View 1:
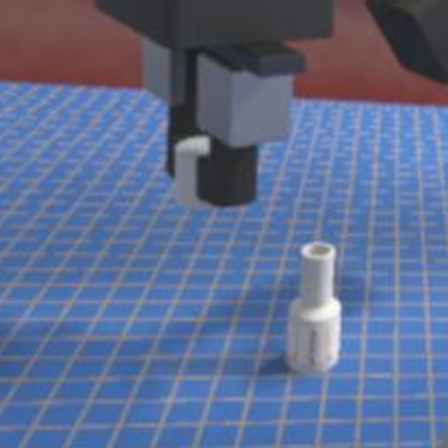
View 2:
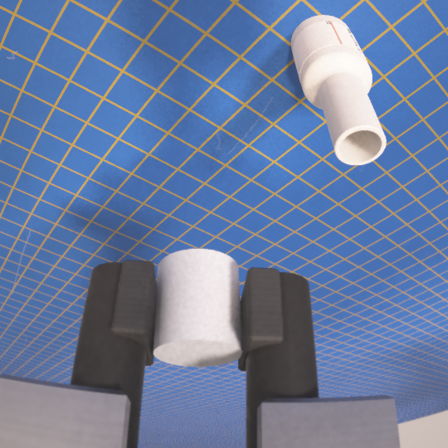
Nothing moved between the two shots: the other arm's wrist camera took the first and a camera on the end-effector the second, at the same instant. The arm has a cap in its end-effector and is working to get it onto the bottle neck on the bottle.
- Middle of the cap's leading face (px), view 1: x=203, y=199
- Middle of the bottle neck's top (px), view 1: x=318, y=250
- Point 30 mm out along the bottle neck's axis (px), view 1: x=322, y=167
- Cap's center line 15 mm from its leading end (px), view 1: x=204, y=157
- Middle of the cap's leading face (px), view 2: x=198, y=269
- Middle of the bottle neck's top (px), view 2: x=360, y=146
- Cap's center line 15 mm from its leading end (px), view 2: x=198, y=336
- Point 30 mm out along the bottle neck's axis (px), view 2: x=400, y=286
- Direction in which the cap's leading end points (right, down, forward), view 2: [-0.03, -0.82, 0.57]
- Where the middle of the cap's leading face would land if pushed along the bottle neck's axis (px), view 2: x=199, y=220
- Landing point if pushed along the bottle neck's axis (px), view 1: x=203, y=233
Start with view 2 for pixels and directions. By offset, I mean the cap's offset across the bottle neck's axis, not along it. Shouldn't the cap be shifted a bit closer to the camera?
Yes
